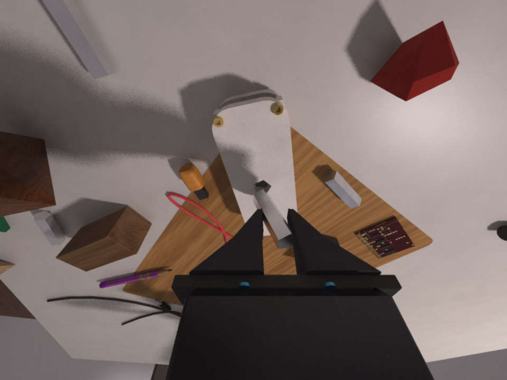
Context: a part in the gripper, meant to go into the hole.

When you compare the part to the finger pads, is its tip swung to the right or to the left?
Left

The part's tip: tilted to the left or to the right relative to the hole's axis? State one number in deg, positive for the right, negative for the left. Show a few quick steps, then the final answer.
Tip at [260, 196]
30 mm back along its center line: [278, 227]
If it were straight, that would be at [261, 231]
The difference has a component of 17.1 px to the right
At about 1.74 px/mm, that's 17.1 / 1.74 = 9.8 mm
Its tail end leans asin(9.8 / 30) = 19° that way, so its tip points to the left
=> -19

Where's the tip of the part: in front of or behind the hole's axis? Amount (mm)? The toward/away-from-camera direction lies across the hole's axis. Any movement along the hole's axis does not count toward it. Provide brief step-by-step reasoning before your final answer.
Tip at [260, 196], hole at [262, 187]
Gap along the axis ≈ 5.2 mm
Pushed straight in, it lands at [260, 191]
Its miss has a component of 4.0 px away from the viewer
Scale that way ≈ 1.07 px/mm
Offset = 4.0 / 1.07 = 3.7 mm
=> 3.7 mm behind

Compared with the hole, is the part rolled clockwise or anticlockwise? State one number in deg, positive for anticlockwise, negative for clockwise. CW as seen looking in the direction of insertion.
-12

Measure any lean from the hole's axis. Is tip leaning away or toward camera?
away

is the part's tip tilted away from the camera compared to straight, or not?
yes

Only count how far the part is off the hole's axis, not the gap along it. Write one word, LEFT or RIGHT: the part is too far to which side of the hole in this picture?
LEFT
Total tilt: 19 degrees
